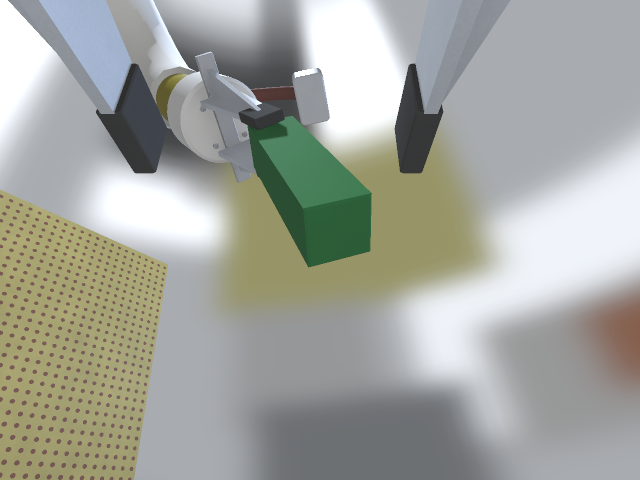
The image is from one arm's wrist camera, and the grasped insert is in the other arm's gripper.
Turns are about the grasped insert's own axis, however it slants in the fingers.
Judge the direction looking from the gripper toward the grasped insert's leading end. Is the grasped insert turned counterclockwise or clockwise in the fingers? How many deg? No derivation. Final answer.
counterclockwise, 7°
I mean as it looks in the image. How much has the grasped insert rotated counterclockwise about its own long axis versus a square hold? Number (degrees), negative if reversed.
-7
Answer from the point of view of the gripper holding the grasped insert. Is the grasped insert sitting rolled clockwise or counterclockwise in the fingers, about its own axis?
counterclockwise
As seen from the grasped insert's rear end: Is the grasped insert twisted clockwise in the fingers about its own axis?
no
